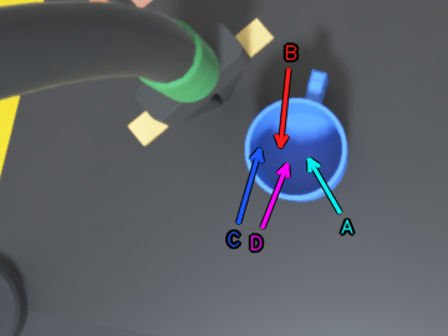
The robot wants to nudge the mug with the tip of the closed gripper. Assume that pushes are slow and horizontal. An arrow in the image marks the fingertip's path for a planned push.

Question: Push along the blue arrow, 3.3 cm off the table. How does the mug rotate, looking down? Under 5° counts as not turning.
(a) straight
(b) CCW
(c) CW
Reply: c
